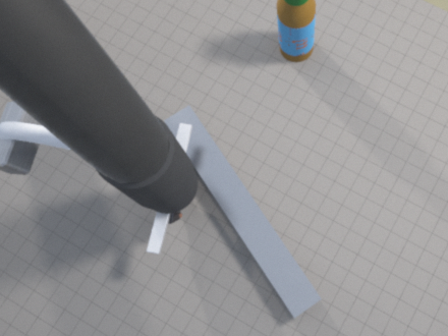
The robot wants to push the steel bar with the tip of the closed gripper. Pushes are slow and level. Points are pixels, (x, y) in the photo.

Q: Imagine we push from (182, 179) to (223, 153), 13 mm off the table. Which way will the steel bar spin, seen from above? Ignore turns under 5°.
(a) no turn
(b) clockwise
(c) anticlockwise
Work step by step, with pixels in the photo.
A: In the photo, it goes mostly right.
The center of mass is at (240, 207).
The push's line passes above the center of mass.
Pushing right, above the center of mass, turns it clockwise.
Answer: b
